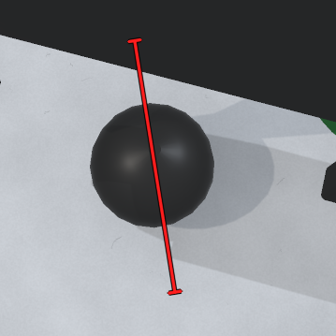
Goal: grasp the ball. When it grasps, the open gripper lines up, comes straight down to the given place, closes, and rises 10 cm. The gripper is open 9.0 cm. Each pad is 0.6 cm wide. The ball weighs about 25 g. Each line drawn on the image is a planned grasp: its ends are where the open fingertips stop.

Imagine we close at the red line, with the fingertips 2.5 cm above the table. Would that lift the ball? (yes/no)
yes
